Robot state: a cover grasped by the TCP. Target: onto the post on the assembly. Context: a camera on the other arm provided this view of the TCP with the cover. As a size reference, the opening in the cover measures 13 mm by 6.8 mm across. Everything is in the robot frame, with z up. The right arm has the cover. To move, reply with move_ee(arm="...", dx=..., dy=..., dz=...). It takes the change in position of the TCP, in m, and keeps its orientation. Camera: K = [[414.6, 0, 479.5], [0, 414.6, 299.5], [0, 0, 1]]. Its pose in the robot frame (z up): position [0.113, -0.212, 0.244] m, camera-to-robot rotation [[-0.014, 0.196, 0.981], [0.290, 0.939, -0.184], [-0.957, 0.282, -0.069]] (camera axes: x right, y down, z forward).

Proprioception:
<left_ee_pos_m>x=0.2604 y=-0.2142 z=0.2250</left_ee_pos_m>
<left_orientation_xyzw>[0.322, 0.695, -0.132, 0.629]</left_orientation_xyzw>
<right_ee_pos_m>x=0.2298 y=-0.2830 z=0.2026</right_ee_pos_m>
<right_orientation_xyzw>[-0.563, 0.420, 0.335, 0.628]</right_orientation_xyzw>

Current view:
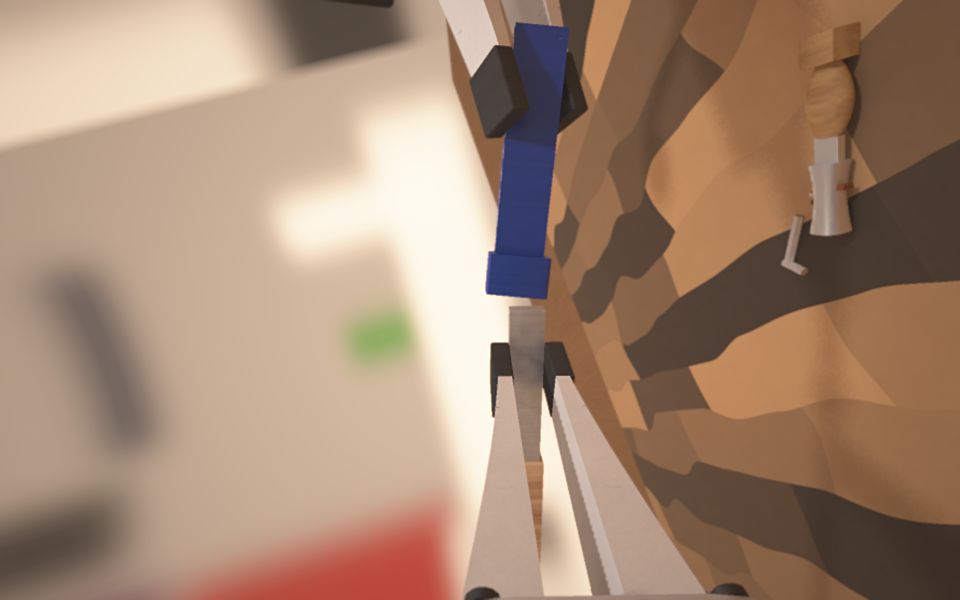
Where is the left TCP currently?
x=0.2604 y=-0.2142 z=0.2250
